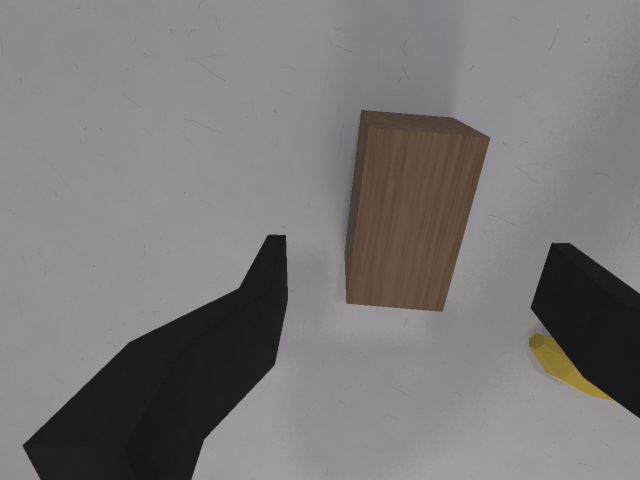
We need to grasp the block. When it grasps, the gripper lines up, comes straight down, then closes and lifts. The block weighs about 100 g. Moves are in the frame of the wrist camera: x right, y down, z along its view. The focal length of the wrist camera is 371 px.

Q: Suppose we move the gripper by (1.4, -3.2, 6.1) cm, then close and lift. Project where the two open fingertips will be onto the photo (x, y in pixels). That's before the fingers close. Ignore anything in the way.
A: (328, 192) and (493, 196)

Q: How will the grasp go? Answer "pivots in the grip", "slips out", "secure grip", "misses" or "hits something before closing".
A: secure grip

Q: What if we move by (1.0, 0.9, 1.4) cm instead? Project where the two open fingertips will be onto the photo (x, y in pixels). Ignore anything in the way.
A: (317, 292) and (544, 300)
